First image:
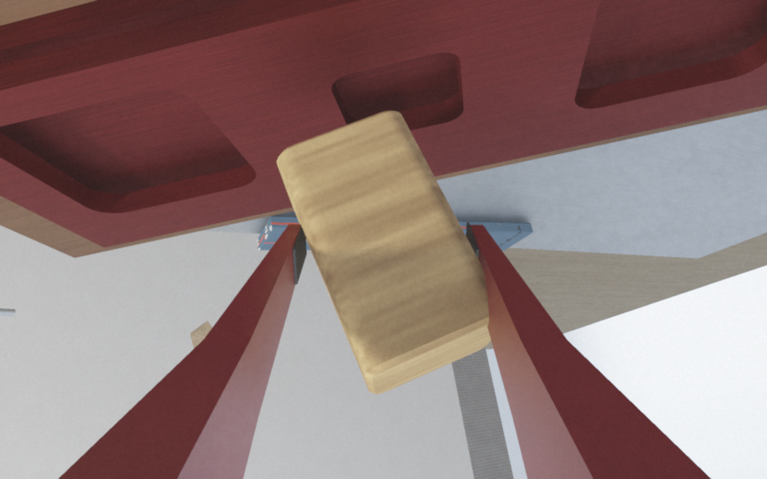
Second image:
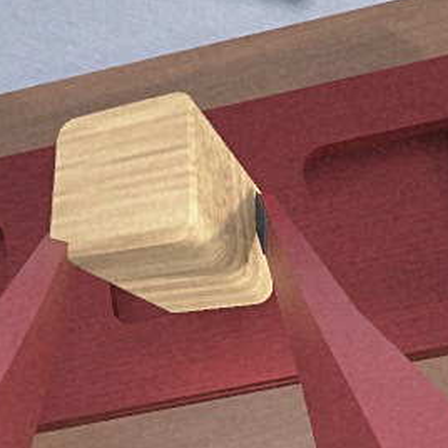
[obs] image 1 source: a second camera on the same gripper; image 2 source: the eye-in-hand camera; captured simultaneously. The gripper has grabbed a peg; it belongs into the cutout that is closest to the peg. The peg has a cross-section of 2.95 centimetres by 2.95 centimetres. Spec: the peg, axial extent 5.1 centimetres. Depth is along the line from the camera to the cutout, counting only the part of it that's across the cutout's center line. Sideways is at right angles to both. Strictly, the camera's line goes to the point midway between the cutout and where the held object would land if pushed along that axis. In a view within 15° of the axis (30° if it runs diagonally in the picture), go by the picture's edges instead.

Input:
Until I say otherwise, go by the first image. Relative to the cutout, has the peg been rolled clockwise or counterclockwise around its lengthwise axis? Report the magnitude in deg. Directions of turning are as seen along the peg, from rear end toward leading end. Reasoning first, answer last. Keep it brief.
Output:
Across its leading end, its midline runs from (288, 181) to (396, 140)
Matched to the cutout, that would run from (290, 186) to (395, 135)
So it's rolled about 9° clockwise
Final answer: Clockwise, 9 degrees
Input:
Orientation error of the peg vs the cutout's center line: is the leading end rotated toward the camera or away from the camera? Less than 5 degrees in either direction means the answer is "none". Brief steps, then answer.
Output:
If it were straight, the peg would be seen about 62° from end-on
It's seen about 60° from end-on
Its rear end leans 62 - 60 = 2° toward the camera, so its leading end points away from the camera
Final answer: none
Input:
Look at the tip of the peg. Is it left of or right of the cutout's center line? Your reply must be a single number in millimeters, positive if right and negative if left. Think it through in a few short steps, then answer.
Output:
Leading end at (342, 161), cutout at (401, 100)
Gap along the axis ≈ 16.6 mm
Pushed straight in, it lands at (333, 101)
Its miss has a component of 66.7 px left
Scale that way ≈ 4.02 px/mm
Offset = 66.7 / 4.02 = 16.6 mm
Final answer: -16.6
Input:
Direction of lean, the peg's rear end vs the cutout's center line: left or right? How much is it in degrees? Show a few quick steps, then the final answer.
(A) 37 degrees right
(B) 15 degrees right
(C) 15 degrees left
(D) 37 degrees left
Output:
Leading end at (342, 161)
50 mm back along its center line: (433, 355)
If it were straight, that would be at (374, 374)
The difference has a component of 61.4 px right
At about 4.86 px/mm, that's 61.4 / 4.86 = 12.6 mm
Its rear end leans asin(12.6 / 50) = 15° that way, so its leading end points left
Final answer: B
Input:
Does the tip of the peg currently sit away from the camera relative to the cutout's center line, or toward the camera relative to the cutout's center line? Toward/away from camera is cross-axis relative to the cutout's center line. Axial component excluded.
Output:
Toward
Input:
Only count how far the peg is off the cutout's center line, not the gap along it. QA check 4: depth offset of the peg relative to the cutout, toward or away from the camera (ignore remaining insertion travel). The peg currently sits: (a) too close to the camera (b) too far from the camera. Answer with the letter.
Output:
a
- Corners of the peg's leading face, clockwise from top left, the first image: (277, 150), (396, 106), (395, 169), (297, 207)
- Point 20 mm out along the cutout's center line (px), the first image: (415, 170)
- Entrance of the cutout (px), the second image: (160, 263)
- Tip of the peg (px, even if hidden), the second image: (214, 252)
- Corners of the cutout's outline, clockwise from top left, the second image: (102, 226), (203, 204), (224, 304), (114, 326)
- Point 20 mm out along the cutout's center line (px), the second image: (146, 237)
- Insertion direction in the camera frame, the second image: [0.16, 0.42, 0.90]
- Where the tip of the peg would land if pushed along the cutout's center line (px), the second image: (219, 272)
